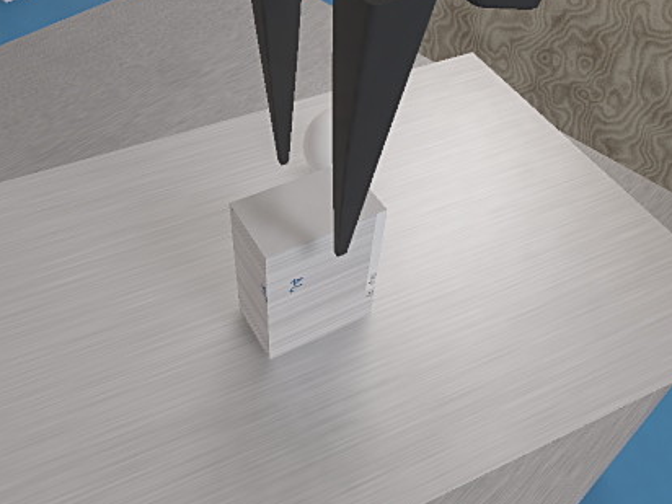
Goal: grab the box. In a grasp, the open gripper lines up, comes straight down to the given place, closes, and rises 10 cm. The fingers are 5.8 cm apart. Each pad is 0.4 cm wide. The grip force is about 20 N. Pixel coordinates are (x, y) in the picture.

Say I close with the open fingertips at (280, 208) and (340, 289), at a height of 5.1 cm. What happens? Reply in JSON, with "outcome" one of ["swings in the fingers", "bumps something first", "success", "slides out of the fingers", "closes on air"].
{"outcome": "success"}
